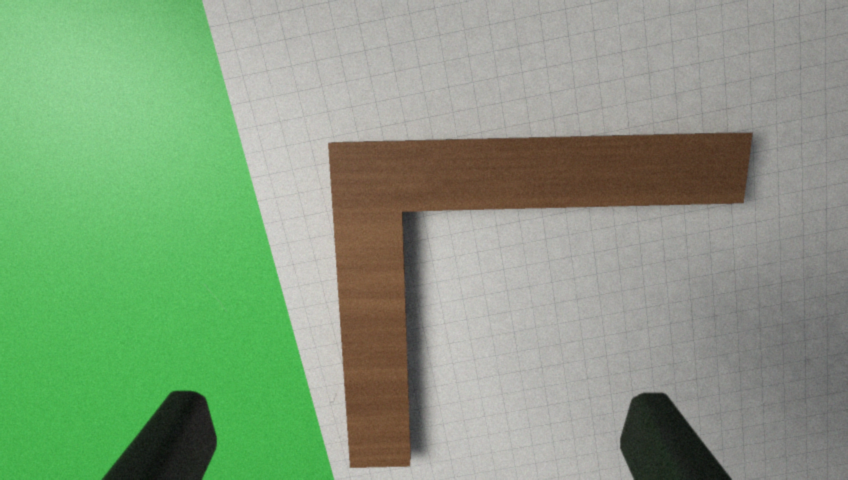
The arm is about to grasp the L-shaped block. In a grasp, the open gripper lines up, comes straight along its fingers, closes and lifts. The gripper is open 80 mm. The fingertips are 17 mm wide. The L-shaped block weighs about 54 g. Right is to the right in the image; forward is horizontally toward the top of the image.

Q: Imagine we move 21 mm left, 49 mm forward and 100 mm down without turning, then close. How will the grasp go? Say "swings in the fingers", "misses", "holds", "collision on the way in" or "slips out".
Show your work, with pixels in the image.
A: Open fingertips: (255, 143) and (471, 144)
Their height above the table: 23 mm
Way in: clear.
Between the pads: nothing. They close 10 mm short of it.
Answer: misses

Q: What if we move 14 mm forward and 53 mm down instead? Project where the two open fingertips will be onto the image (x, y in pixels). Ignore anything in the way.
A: (283, 268) and (555, 269)

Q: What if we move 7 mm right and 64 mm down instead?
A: (316, 301) and (565, 303)
